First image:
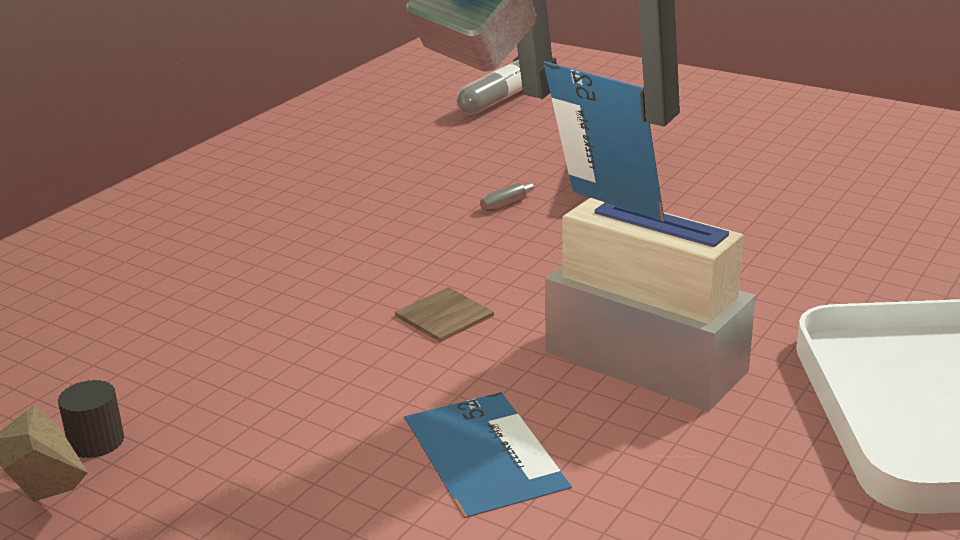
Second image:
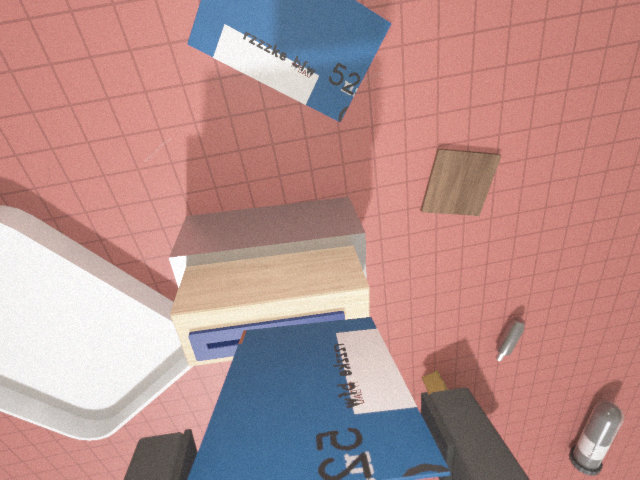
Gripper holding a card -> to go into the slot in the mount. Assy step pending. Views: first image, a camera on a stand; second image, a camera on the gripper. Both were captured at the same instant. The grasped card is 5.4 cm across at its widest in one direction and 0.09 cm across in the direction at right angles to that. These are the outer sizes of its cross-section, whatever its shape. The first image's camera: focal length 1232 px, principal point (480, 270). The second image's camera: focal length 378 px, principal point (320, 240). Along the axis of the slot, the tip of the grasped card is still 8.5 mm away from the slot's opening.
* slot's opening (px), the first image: (660, 220)
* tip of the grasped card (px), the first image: (617, 206)
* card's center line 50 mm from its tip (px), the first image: (603, 132)
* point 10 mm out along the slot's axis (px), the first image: (661, 202)
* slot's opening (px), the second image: (269, 337)
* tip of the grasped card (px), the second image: (307, 324)
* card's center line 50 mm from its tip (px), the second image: (311, 389)
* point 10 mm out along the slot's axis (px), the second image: (269, 354)
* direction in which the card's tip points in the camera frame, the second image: [-0.05, -0.16, 0.99]
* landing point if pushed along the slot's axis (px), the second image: (306, 310)
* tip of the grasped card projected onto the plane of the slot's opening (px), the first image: (617, 221)
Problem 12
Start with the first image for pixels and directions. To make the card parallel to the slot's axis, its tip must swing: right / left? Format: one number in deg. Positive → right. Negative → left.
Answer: -8
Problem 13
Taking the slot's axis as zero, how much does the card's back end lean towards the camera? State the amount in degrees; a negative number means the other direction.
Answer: 20
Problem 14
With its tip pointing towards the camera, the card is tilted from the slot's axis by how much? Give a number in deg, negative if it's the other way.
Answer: -20
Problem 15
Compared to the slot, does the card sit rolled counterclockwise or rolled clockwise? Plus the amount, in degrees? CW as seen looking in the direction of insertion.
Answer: clockwise, 1 degree
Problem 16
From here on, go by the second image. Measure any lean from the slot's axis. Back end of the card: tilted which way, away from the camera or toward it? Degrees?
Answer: Toward the camera, 21°
